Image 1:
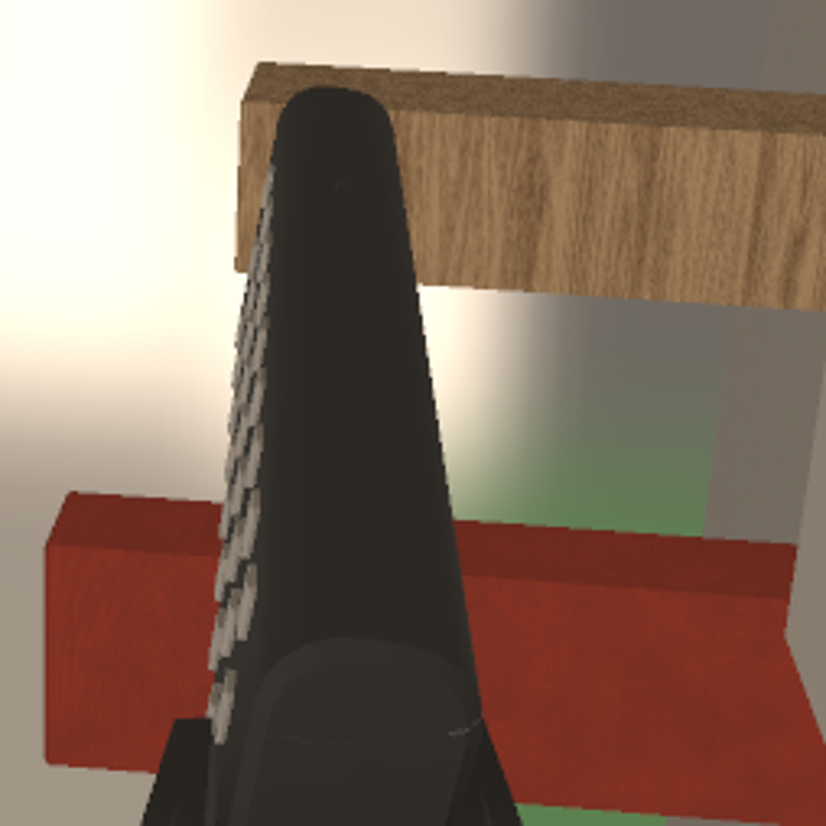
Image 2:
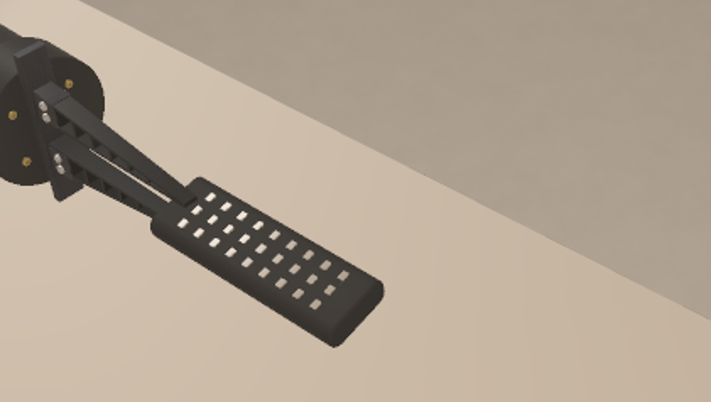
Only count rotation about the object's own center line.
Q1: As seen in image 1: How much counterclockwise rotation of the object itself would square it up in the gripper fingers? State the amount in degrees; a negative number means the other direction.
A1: 12
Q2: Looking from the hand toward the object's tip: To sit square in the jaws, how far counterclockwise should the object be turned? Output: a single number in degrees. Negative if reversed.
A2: 12
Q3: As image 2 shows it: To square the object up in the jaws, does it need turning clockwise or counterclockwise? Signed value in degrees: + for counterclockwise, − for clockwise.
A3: -12
